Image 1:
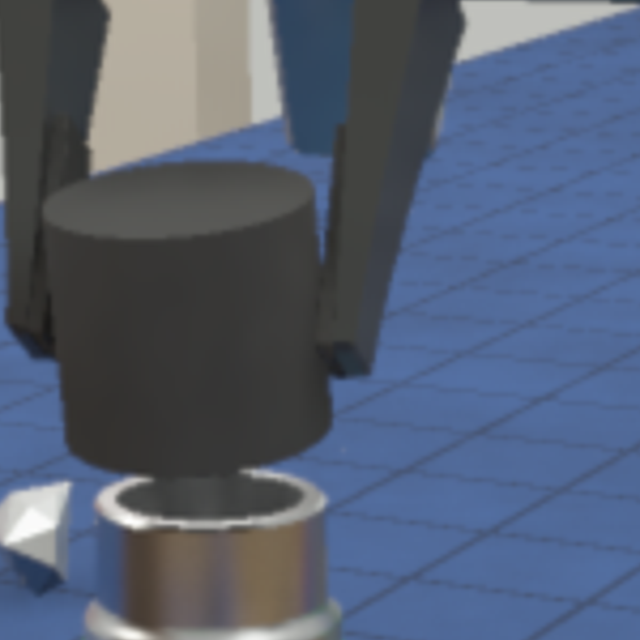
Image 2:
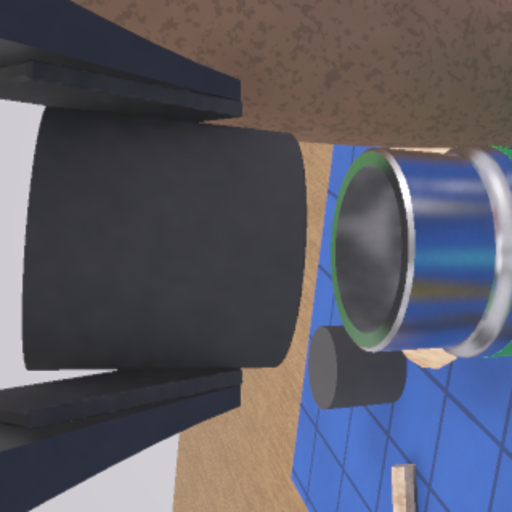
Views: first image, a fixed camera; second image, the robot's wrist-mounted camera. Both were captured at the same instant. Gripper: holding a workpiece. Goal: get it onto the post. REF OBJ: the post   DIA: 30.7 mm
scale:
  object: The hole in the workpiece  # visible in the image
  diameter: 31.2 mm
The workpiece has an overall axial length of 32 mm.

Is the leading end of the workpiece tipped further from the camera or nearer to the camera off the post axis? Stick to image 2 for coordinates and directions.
nearer
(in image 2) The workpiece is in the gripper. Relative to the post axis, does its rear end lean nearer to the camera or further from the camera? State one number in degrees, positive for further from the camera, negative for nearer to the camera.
7
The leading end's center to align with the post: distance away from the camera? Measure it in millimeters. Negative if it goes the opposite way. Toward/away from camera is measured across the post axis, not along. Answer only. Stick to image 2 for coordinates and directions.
-7.0
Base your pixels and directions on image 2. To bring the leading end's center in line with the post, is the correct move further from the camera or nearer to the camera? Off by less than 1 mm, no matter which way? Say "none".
nearer
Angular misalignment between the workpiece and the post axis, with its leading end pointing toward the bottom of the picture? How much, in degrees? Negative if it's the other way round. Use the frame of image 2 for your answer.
2
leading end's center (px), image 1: [198, 431]
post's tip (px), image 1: [209, 496]
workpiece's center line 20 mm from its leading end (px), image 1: [185, 284]
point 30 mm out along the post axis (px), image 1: [204, 273]
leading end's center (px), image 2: [281, 249]
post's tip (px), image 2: [365, 249]
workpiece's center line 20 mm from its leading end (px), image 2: [135, 241]
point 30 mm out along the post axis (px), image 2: [149, 245]
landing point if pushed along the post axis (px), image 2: [347, 250]
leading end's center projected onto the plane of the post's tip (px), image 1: [200, 510]
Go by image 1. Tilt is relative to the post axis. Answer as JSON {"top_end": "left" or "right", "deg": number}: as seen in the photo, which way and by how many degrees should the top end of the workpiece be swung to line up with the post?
{"top_end": "right", "deg": 4}
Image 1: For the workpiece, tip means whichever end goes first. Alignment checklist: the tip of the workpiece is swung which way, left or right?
right
